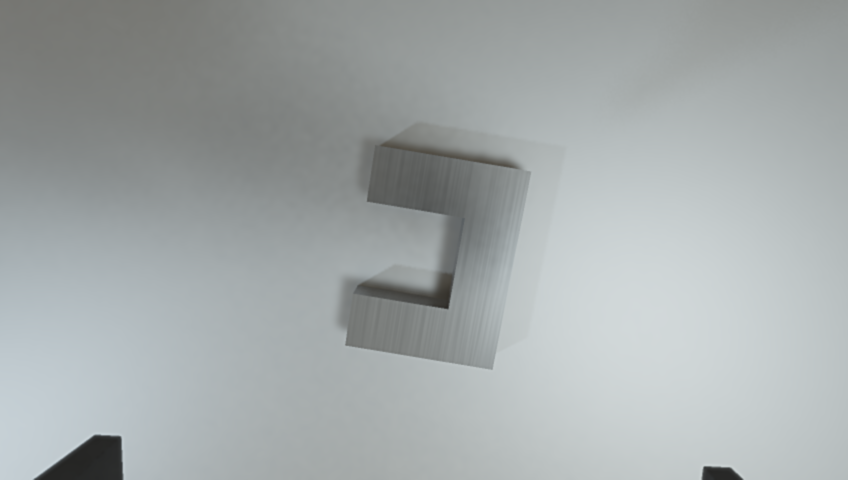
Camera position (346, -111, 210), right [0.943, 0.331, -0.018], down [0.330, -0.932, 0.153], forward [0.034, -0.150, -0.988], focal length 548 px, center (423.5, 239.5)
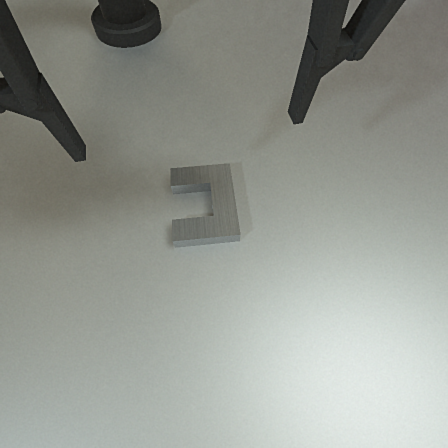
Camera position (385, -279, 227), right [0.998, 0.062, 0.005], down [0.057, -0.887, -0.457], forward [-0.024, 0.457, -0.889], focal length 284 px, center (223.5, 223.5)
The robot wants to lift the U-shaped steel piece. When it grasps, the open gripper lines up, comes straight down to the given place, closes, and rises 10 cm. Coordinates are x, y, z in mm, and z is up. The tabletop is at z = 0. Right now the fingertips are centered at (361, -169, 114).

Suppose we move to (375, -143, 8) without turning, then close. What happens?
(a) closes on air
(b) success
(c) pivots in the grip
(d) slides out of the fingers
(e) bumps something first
b
